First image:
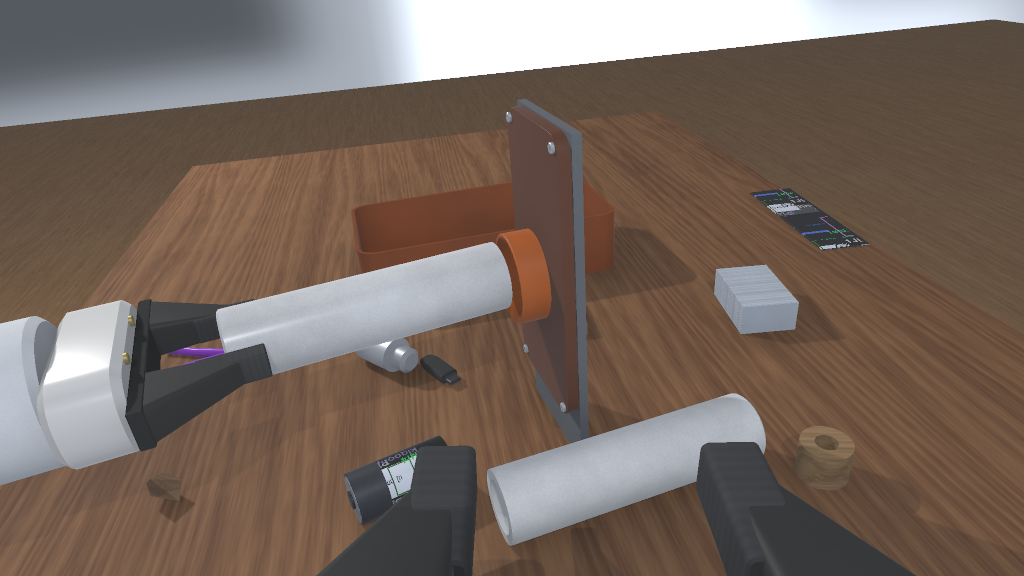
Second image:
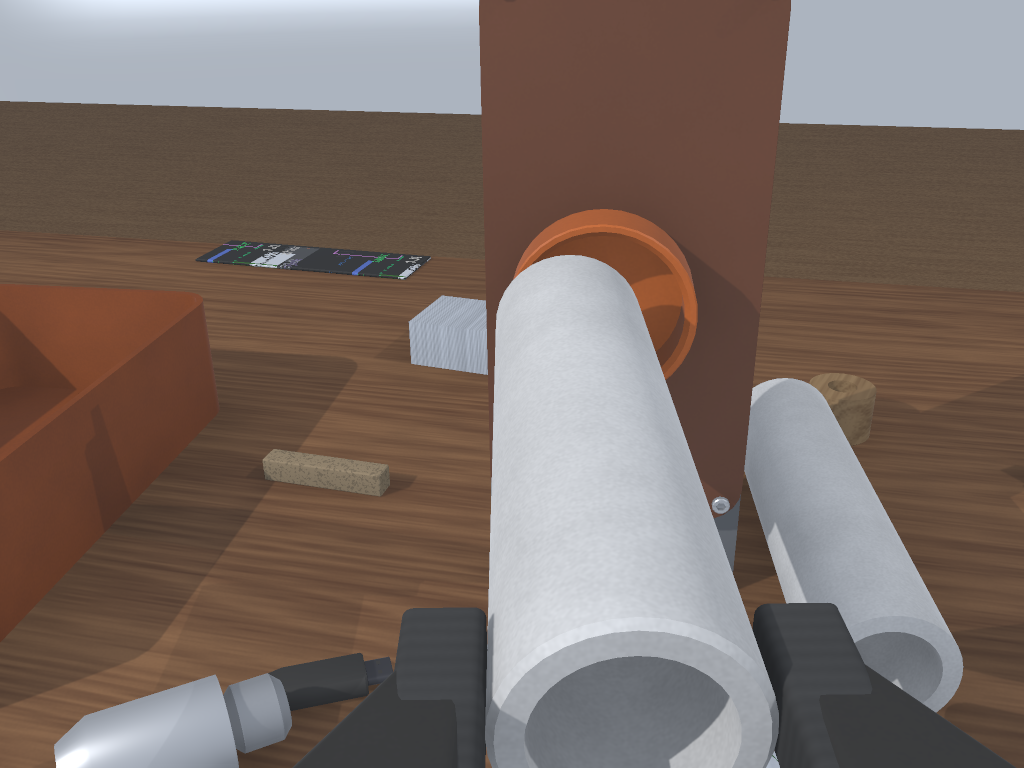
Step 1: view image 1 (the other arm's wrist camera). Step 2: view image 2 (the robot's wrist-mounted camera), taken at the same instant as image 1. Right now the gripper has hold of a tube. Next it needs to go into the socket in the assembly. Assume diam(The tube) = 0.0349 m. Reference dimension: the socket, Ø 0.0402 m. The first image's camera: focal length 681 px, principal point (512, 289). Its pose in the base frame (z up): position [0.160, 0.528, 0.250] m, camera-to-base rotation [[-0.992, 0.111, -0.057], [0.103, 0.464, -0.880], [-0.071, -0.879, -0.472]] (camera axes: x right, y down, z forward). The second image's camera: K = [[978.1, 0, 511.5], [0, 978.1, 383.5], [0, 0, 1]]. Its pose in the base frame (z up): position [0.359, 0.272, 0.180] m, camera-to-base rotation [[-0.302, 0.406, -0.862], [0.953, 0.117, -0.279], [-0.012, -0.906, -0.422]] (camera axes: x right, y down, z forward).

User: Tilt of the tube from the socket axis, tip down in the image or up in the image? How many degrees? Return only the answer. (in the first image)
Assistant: up, 3.0°

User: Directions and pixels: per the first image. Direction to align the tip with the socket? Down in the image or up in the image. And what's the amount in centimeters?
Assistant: down, 0.30 cm

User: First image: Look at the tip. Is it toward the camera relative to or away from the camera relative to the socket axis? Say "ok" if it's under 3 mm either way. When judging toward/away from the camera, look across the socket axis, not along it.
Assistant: away

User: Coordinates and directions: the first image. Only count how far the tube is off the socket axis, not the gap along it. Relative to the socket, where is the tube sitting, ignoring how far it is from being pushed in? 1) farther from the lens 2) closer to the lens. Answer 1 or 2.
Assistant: 1

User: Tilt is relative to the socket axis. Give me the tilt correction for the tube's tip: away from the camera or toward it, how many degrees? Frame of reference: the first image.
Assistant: Toward the camera, 5.3°
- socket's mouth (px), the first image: (508, 279)
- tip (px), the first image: (498, 275)
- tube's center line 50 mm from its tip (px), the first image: (404, 300)
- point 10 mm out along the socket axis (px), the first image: (489, 283)
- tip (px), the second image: (568, 324)
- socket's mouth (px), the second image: (601, 317)
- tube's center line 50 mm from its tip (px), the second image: (583, 419)
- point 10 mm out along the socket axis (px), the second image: (600, 333)
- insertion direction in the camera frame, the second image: [0.10, -0.42, 0.90]
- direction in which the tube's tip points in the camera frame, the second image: [0.00, -0.43, 0.91]
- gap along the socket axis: 0.30 cm
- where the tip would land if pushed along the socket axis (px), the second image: (568, 319)
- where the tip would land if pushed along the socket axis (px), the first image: (504, 274)

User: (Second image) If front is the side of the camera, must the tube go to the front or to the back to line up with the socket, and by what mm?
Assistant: To the front, 1.3 mm.
